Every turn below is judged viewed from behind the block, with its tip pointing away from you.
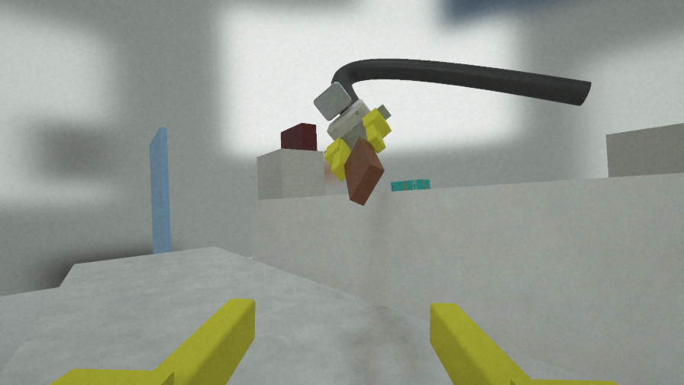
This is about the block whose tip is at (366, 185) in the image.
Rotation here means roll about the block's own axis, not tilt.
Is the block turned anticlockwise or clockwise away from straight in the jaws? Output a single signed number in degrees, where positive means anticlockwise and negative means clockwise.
-23

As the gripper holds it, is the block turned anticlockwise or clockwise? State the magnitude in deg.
Clockwise, 23°
